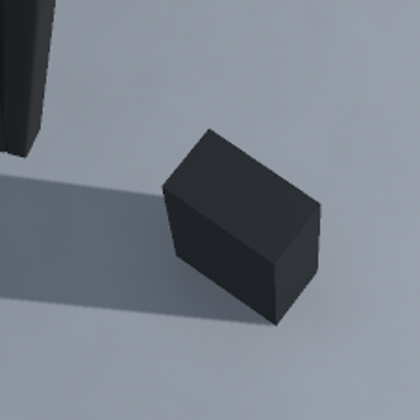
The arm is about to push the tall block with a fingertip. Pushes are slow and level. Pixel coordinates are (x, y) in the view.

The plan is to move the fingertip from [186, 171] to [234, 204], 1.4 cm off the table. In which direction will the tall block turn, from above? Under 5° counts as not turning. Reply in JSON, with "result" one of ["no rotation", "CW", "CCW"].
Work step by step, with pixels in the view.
In the view, it goes mostly right.
The center of mass is at [244, 231]. Projected to the push's height, it's at [245, 252].
The push's line passes above the center of mass.
Pushing right, above the center of mass, turns it clockwise.
Answer: {"result": "CW"}
